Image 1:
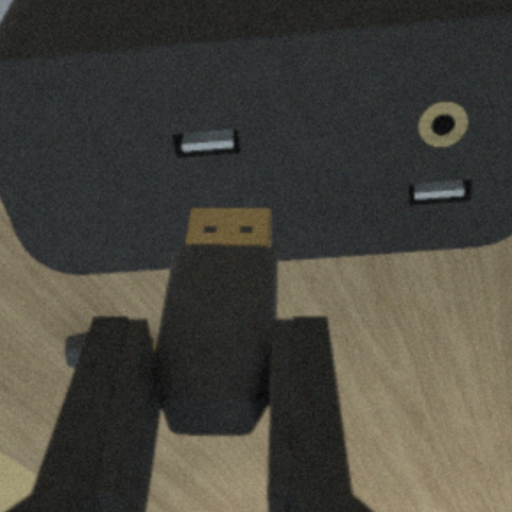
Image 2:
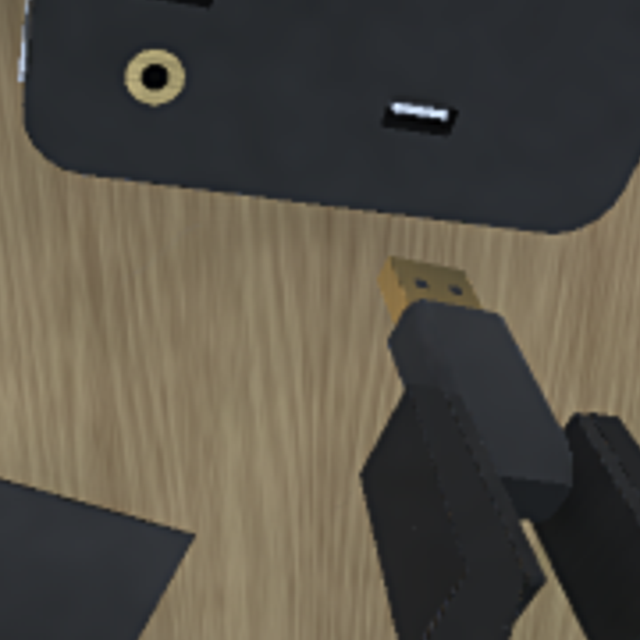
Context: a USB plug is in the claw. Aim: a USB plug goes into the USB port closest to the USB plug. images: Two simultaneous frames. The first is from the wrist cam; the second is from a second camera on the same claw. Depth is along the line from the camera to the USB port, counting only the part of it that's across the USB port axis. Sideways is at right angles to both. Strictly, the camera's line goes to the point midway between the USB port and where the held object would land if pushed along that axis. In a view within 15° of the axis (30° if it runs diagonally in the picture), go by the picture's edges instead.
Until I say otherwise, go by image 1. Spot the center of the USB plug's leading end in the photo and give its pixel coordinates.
(231, 220)
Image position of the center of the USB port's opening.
(206, 143)
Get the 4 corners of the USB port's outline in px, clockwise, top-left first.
(170, 134), (237, 128), (241, 153), (176, 158)
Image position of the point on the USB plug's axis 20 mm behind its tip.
(222, 305)
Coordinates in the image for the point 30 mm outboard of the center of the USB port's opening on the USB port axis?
(192, 242)
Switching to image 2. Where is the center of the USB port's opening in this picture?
(419, 118)
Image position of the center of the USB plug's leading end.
(419, 274)
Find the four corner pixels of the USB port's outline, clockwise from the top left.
(389, 98), (459, 109), (449, 137), (379, 126)
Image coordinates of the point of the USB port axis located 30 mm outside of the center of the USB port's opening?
(478, 217)
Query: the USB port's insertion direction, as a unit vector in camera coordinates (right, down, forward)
[-0.15, -0.62, 0.77]
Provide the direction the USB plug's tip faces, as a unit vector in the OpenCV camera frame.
[-0.14, -0.64, 0.75]
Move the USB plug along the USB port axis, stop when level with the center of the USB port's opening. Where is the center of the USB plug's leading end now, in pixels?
(361, 150)
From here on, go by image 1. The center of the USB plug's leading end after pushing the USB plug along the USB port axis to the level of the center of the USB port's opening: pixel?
(243, 103)
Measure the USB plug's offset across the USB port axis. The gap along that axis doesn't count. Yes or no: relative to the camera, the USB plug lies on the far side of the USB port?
No
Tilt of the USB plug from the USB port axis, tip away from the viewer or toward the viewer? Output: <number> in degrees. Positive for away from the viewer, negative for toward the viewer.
1
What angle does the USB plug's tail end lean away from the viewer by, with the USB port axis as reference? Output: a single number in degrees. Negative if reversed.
-1
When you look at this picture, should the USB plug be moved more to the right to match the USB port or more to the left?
left
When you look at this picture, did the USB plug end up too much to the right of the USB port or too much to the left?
right
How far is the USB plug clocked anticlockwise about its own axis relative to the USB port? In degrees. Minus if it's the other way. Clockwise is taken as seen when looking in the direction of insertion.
-5
